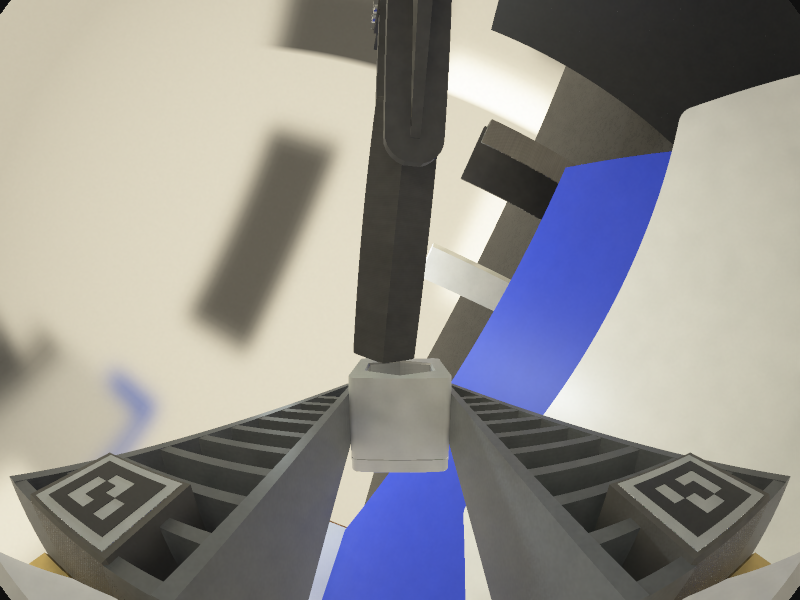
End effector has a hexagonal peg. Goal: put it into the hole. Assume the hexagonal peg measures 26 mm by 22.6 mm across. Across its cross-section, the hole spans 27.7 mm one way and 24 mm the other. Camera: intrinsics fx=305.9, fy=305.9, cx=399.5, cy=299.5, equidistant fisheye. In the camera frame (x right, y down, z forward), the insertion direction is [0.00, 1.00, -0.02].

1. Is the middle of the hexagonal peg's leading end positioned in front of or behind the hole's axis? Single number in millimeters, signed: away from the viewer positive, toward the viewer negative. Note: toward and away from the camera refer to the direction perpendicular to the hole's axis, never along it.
2.8
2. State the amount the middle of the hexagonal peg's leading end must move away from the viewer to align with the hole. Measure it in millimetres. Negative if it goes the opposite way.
-2.8
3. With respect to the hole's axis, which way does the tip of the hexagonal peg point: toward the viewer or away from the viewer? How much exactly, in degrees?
away, 15 degrees
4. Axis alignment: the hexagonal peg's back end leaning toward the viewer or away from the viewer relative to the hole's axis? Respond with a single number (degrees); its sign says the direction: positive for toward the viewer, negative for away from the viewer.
15
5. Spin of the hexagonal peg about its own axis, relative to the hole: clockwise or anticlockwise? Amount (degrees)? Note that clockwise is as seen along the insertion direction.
anticlockwise, 1 degree
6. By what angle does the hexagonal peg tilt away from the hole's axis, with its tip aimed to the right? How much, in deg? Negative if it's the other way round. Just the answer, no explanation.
-5
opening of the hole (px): [399, 366]
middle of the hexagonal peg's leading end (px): [384, 350]
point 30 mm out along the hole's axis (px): [399, 287]
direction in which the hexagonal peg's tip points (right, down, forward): [-0.10, 0.97, 0.24]
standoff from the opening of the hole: 6.1 mm
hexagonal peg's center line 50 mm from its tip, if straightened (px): [384, 222]
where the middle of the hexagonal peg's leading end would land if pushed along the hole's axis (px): [384, 365]
